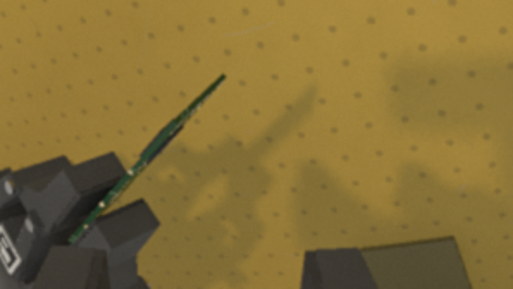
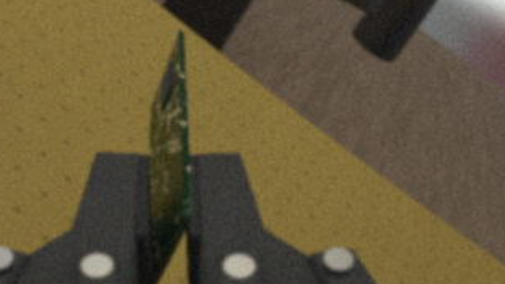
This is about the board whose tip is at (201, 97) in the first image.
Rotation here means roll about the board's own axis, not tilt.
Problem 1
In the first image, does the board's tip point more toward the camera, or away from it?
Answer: Toward

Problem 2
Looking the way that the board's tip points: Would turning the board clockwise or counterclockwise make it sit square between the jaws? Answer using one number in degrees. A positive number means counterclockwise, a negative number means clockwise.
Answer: 17

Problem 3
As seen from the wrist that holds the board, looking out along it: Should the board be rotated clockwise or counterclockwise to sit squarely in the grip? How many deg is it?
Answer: Counterclockwise, 17 deg

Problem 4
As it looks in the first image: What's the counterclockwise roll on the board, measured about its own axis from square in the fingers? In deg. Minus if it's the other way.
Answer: 17

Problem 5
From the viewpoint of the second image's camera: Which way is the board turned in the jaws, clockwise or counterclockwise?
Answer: Clockwise
